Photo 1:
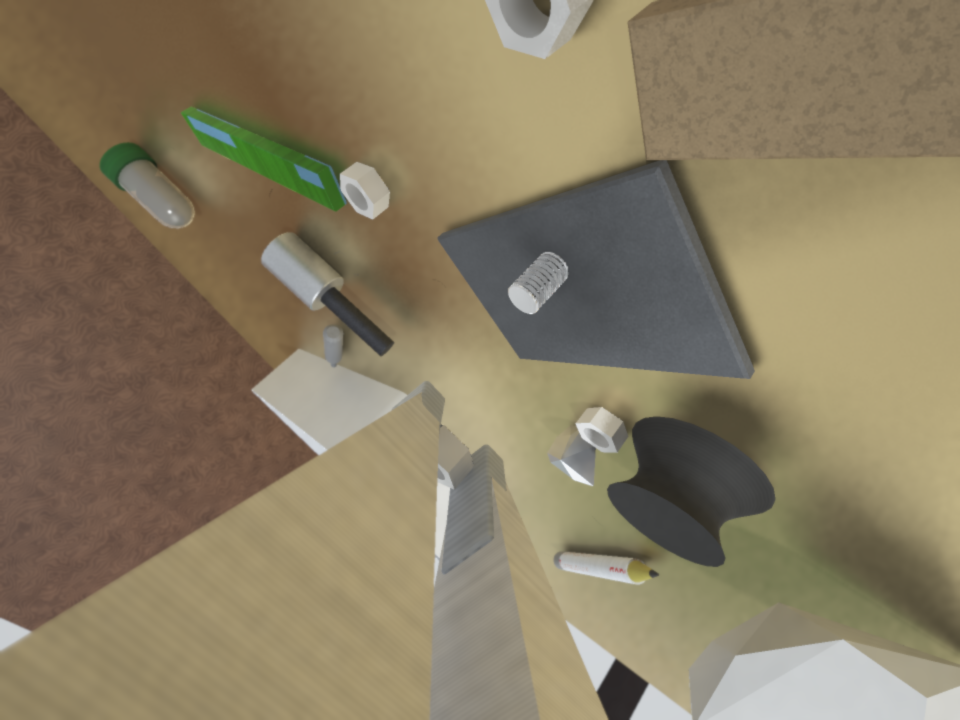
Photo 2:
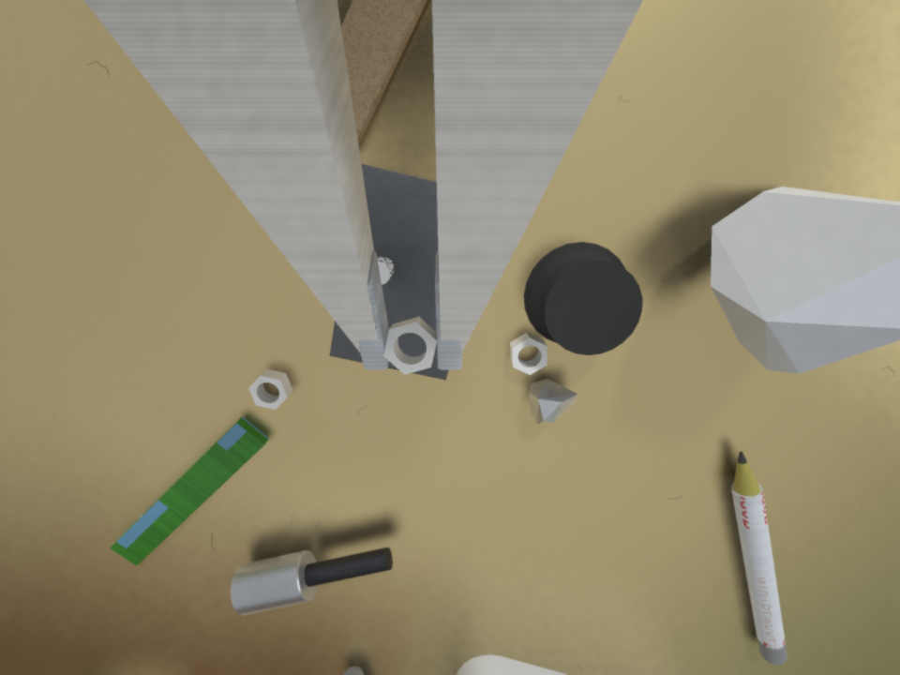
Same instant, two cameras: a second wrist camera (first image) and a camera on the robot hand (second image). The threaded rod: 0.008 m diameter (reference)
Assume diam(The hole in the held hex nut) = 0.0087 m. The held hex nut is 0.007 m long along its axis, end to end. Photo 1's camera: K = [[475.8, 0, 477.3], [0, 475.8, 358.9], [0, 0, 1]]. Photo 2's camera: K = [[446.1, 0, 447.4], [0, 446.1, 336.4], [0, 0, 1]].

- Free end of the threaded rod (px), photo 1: (521, 300)
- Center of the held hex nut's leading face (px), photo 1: (450, 442)
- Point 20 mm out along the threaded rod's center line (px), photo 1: (460, 365)
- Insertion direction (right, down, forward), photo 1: [0.63, -0.68, 0.37]
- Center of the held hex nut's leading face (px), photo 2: (413, 341)
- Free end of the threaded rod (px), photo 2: (378, 273)
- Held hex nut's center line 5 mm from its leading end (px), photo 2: (411, 346)
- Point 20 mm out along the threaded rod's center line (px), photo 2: (367, 286)
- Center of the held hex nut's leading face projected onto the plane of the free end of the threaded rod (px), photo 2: (419, 313)
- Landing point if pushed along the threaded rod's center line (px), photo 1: (528, 354)
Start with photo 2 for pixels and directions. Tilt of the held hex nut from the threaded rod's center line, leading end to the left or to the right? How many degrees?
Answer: 3 deg right
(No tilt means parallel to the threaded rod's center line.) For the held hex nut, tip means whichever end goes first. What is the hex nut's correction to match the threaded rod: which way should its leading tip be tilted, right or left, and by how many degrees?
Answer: Left, 3 degrees
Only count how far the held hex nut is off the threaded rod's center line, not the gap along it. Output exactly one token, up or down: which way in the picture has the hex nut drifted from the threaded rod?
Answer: down
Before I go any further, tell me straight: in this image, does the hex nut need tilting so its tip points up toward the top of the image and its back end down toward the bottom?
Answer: Yes
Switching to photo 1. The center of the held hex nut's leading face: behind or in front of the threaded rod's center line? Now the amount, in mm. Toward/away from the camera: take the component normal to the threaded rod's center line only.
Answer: 17 mm behind
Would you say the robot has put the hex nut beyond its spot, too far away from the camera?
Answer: Yes
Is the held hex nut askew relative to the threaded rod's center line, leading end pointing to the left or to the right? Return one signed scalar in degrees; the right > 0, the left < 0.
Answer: 2
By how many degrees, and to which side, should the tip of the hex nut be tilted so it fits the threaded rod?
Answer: 2° to the left
